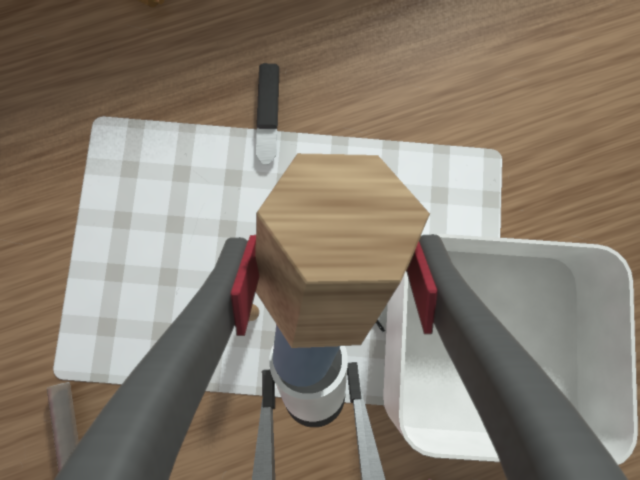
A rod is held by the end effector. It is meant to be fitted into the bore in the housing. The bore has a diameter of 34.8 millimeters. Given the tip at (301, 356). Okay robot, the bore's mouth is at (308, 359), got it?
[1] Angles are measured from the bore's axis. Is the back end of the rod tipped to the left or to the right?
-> right
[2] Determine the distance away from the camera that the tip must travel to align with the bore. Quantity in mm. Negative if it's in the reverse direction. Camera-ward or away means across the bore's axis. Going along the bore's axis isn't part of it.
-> -1.1
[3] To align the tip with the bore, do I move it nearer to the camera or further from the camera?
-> nearer
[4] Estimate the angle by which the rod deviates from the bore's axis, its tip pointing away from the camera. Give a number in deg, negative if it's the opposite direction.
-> 3
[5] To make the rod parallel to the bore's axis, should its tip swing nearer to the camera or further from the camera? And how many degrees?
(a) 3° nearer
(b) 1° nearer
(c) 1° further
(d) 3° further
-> a
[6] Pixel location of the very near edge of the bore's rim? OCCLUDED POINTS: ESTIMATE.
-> (315, 392)
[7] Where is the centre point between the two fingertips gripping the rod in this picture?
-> (332, 252)
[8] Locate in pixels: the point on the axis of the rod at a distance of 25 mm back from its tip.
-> (306, 341)
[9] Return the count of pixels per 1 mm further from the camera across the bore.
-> 1.9
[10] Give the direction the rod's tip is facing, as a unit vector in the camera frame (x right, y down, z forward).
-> [-0.12, 0.50, 0.85]
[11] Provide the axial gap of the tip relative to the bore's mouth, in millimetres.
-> 2.4
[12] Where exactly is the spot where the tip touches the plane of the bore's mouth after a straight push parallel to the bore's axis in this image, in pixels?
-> (302, 358)
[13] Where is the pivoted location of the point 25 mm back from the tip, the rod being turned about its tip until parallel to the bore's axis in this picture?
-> (298, 340)
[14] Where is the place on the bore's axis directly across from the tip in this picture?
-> (308, 357)
